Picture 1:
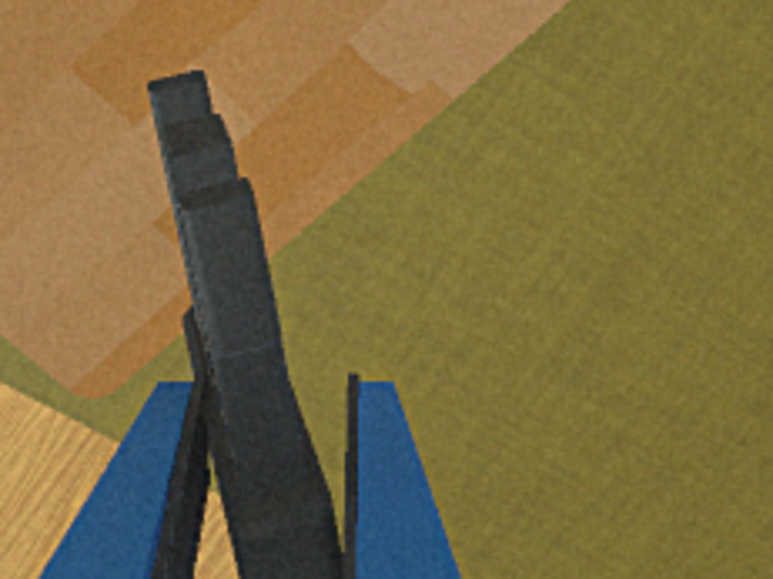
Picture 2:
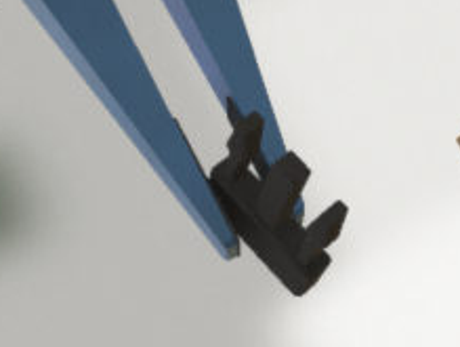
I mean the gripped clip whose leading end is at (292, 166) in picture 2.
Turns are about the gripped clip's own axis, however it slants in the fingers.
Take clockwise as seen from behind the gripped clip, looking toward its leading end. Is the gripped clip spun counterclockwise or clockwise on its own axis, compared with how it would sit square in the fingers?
clockwise
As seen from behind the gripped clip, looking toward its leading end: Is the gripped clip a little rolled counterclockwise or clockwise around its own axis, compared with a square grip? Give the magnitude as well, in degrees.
clockwise, 15°
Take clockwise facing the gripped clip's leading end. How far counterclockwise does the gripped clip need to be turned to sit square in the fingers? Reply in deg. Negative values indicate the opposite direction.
-15
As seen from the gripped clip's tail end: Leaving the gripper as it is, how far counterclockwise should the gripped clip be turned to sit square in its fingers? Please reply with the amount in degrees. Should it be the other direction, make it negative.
+15
